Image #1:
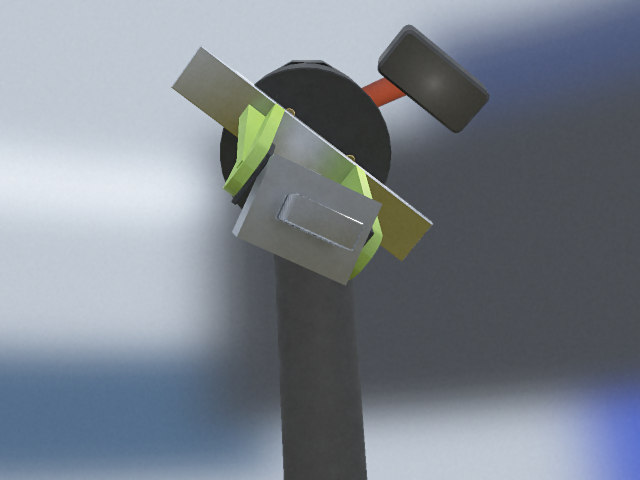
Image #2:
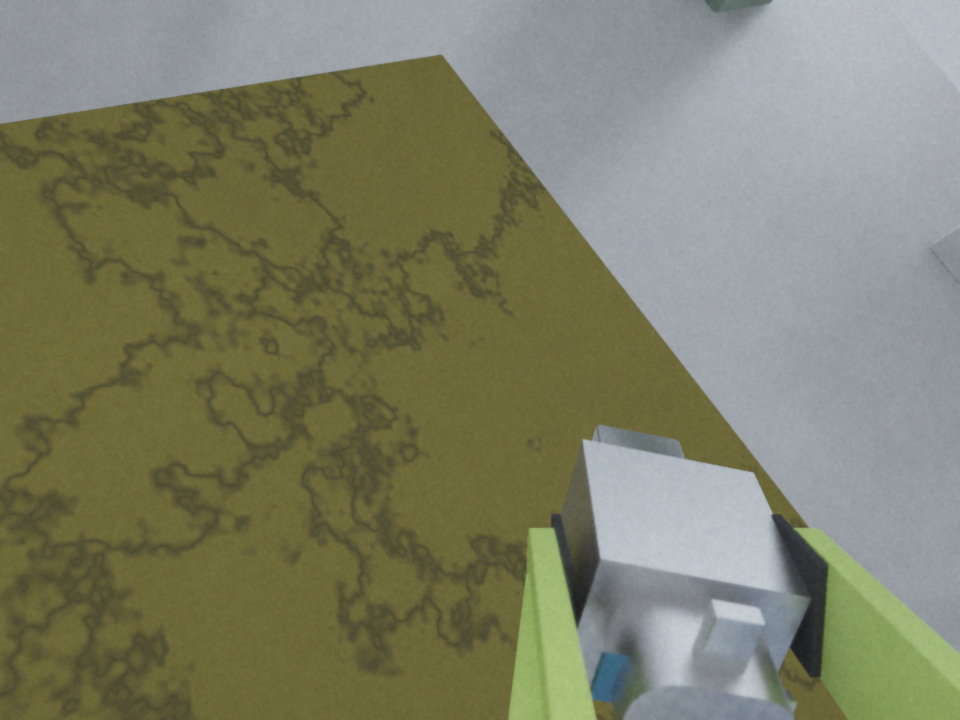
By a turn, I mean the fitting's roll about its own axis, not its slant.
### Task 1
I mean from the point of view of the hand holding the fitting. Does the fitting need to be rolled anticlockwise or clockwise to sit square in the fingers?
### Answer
Anticlockwise

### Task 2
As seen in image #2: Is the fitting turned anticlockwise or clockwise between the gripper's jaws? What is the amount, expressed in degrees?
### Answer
12° clockwise

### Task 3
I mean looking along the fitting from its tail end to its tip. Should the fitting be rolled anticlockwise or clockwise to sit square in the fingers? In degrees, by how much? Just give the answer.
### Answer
12° anticlockwise
